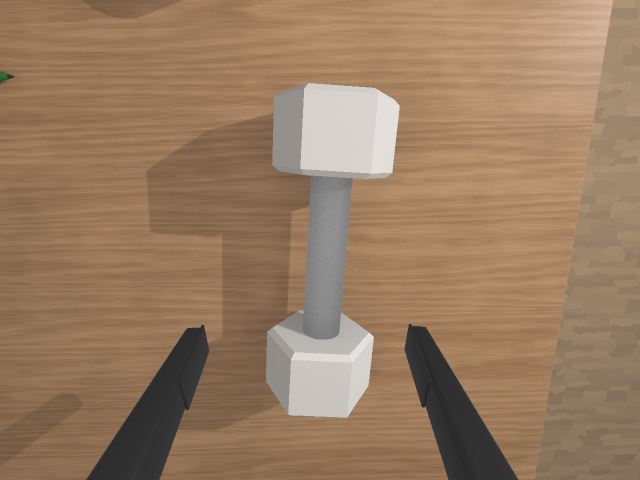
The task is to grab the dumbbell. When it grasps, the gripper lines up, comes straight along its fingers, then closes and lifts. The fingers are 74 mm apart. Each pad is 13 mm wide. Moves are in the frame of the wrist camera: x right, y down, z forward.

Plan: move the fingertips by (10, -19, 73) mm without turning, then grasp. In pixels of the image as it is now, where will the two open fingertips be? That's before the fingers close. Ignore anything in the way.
(265, 268) and (391, 268)

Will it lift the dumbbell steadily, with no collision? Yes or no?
No

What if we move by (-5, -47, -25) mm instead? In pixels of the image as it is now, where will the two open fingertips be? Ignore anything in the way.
(162, 203) and (410, 203)

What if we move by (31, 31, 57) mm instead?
(299, 365) and (436, 364)

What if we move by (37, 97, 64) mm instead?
(311, 478) and (442, 476)
